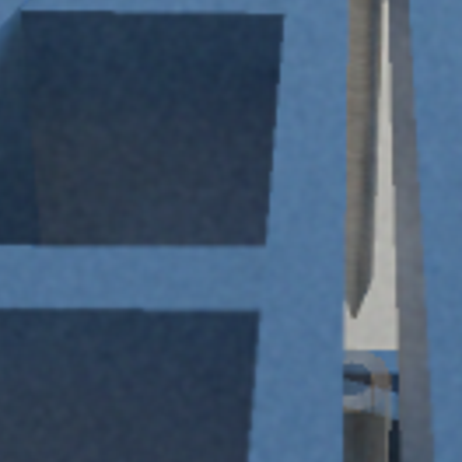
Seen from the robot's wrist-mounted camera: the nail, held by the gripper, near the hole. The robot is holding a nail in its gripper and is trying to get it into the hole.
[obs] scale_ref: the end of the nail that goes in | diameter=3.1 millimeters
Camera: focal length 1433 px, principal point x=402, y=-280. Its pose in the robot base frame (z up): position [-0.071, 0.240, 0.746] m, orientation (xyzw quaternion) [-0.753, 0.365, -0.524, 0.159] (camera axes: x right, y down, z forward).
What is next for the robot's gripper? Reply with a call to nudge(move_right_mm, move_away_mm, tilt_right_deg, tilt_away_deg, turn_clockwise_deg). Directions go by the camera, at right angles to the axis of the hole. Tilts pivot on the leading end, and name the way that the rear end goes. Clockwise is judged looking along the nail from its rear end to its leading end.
nudge(-0.1, 0.0, -1, 1, 0)
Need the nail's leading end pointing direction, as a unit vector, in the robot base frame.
[0.02, -0.66, -0.76]
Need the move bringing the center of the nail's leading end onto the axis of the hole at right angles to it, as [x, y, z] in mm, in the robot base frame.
[0.0, 0.1, -0.1]
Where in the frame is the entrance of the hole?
x=352, y=379
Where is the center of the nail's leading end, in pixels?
x=353, y=316
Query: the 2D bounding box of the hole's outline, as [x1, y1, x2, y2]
[332, 363, 372, 395]
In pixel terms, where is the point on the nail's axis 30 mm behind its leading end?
x=362, y=23
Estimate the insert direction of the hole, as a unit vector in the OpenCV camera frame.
[-0.02, 0.92, 0.39]
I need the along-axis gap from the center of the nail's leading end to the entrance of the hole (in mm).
7.1 mm
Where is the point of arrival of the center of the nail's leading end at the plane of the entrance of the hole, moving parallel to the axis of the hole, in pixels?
x=353, y=379
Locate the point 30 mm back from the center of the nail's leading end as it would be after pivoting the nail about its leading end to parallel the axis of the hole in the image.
x=354, y=17
